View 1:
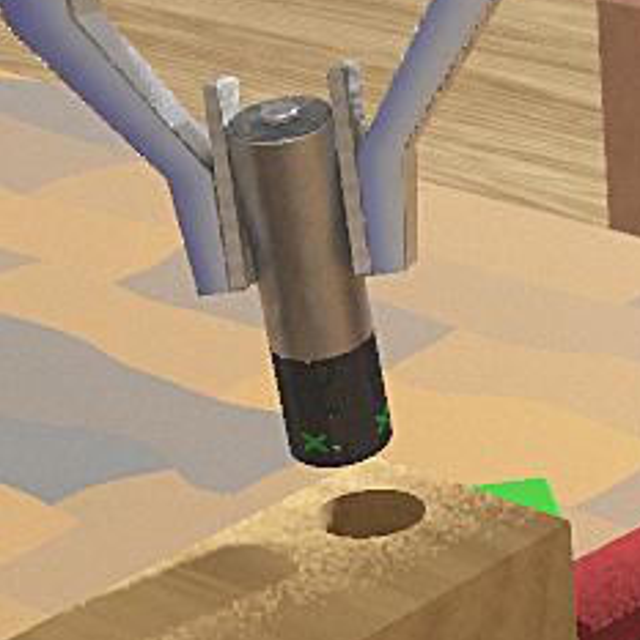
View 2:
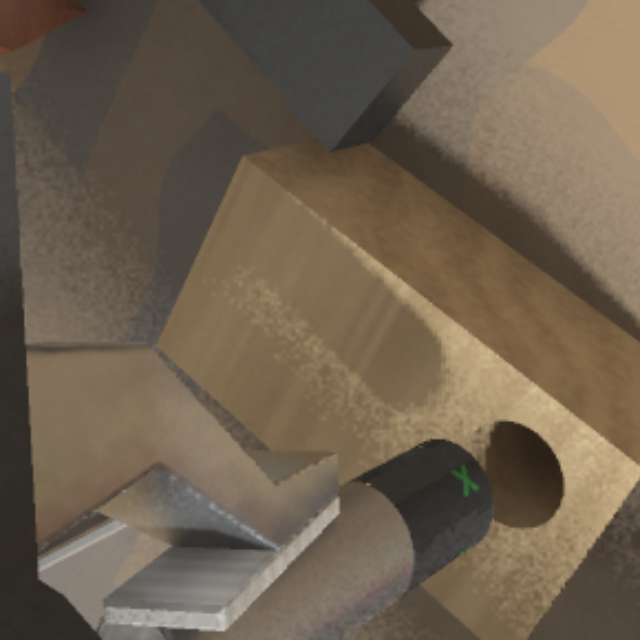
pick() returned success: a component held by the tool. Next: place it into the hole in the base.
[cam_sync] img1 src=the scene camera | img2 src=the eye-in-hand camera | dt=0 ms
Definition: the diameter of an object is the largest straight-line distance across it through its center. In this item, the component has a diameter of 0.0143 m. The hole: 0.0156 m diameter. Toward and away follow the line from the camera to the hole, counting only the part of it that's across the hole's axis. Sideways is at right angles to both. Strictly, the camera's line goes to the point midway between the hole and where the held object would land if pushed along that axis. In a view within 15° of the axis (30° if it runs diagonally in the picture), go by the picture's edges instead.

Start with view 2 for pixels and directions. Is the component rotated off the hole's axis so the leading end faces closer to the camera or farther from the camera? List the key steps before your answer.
If it were straight, the component would be seen about 37° from end-on
It's seen about 41° from end-on
Its rear end leans 41 - 37 = 4° farther from the camera, so its leading end points closer to the camera
So: closer
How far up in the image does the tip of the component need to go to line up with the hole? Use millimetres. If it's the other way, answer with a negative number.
-4.0
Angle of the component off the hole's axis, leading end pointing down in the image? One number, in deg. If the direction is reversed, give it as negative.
8
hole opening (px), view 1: (370, 513)
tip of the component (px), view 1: (341, 441)
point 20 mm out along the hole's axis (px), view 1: (359, 382)
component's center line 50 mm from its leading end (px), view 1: (280, 117)
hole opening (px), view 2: (511, 474)
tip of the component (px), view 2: (448, 492)
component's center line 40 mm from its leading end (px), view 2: (220, 631)
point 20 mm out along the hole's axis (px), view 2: (446, 541)
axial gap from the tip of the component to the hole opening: 12.5 mm
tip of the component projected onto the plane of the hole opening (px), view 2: (489, 454)
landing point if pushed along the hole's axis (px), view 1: (348, 523)
